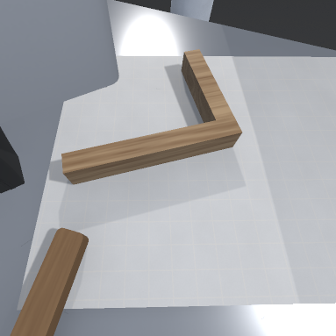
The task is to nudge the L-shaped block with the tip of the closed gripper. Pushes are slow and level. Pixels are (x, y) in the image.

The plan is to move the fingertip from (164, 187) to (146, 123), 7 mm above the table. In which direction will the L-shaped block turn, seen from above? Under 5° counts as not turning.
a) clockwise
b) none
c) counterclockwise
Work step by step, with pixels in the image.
In the image, it goes mostly up.
The center of mass is at (175, 125).
The push's line passes left of the center of mass.
Pushing up, left of the center of mass, turns it clockwise.
Answer: a
